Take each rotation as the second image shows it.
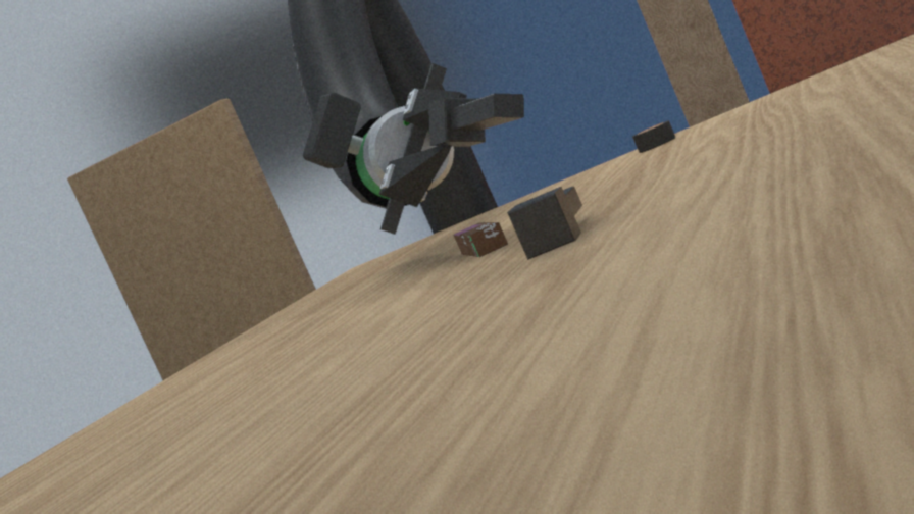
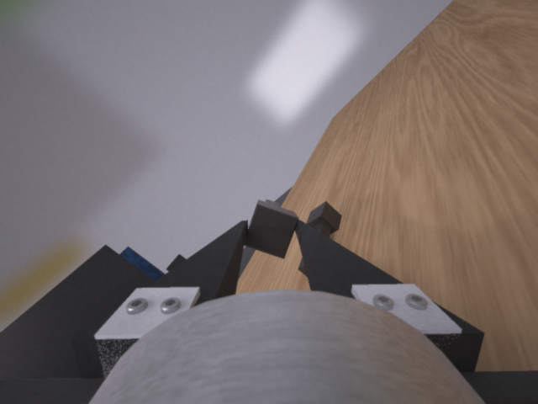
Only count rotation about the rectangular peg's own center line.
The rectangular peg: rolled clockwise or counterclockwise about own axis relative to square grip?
Clockwise
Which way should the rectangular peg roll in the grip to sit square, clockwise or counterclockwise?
Counterclockwise
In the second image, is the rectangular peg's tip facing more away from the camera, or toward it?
Away
